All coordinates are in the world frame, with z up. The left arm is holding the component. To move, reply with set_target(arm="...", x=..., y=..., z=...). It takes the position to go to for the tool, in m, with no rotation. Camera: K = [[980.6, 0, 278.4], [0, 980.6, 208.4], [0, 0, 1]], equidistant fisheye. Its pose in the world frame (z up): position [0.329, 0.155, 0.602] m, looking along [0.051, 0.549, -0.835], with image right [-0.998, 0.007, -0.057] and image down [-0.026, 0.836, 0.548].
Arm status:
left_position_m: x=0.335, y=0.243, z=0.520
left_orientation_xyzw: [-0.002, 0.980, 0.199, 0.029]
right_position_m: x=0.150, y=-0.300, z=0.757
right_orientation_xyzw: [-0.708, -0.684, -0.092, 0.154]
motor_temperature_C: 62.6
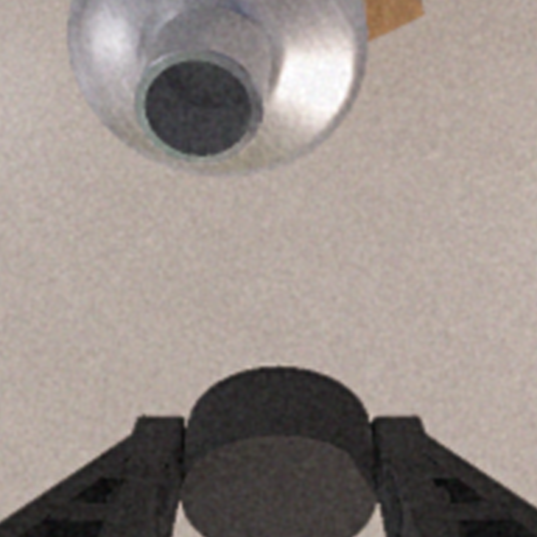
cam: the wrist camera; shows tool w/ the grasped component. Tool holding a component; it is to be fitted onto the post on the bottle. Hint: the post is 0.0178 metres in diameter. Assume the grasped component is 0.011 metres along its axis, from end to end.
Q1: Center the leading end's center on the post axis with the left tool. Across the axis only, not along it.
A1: set_target(arm="left", x=0.348, y=0.217, z=0.520)
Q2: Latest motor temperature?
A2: 62.6 C
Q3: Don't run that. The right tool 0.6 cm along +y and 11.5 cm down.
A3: set_target(arm="right", x=0.150, y=-0.294, z=0.642)
